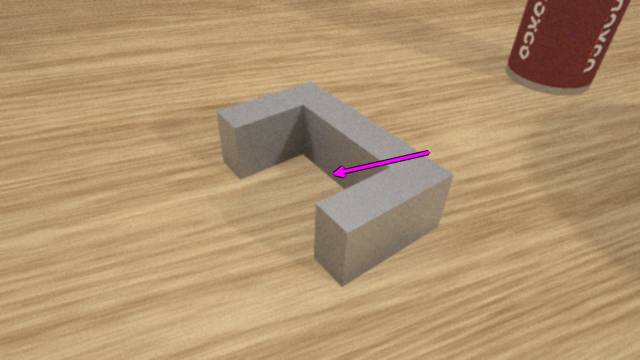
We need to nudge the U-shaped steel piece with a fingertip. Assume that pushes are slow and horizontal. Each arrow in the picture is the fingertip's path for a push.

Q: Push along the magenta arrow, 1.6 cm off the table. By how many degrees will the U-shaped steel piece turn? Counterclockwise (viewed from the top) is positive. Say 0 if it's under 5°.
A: -16
